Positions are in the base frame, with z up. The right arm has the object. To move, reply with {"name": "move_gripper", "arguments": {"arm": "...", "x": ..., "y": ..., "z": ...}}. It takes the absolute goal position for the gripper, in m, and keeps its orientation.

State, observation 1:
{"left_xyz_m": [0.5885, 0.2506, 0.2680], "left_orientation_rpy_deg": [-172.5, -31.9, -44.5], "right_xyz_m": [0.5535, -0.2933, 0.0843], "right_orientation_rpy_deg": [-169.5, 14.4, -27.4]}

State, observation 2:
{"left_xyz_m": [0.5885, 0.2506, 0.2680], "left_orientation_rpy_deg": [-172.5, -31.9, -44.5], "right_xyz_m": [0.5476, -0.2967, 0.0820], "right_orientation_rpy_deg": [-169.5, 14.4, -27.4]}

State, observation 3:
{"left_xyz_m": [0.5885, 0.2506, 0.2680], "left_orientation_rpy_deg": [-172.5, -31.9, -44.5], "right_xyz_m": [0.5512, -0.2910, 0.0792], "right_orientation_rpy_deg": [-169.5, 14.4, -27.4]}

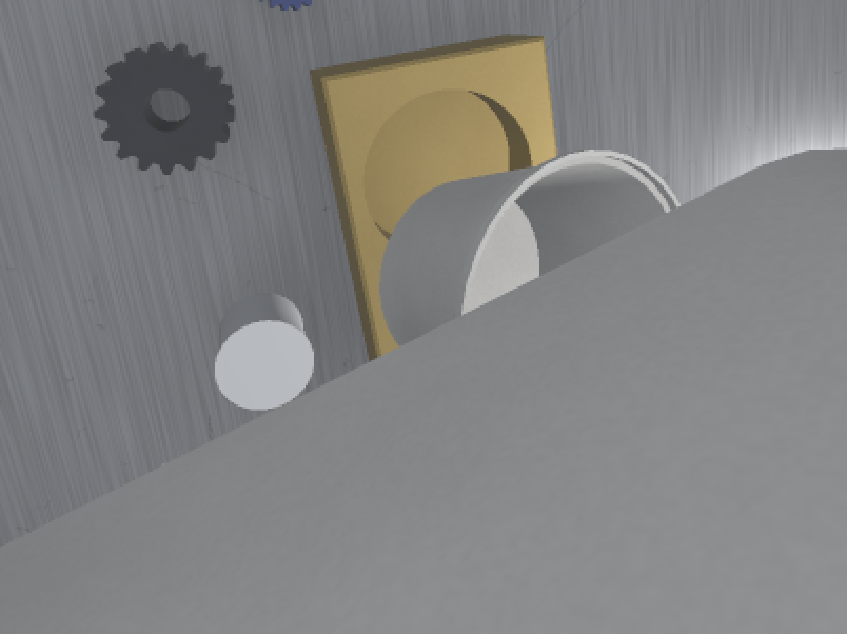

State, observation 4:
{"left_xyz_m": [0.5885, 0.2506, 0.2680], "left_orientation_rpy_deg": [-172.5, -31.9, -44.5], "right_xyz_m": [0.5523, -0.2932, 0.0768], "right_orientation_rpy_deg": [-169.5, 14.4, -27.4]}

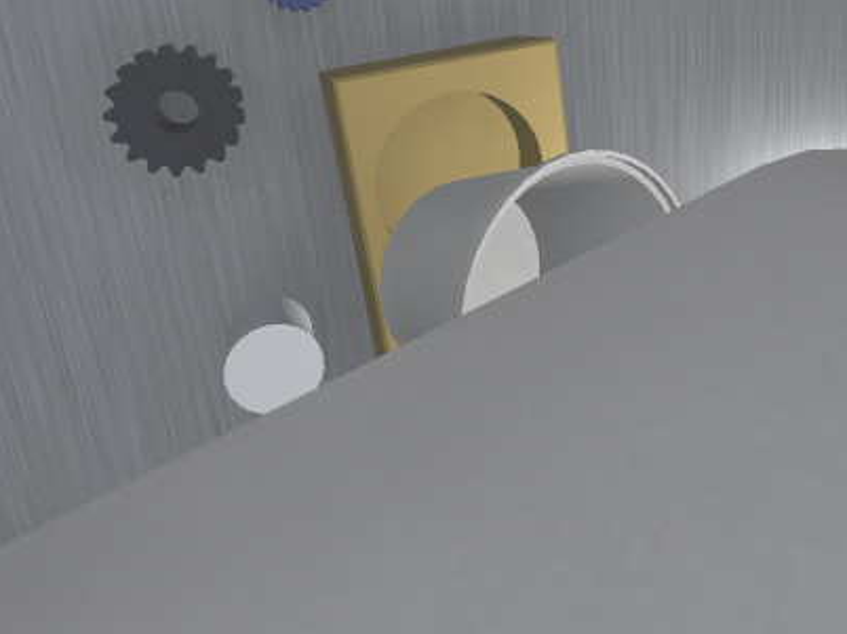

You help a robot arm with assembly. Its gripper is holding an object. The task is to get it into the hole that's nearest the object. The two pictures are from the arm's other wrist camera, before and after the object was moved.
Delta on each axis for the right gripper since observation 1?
[-0.0012, 0.0001, -0.0075]

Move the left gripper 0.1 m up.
{"name": "move_gripper", "arguments": {"arm": "left", "x": 0.5885, "y": 0.2506, "z": 0.3680}}
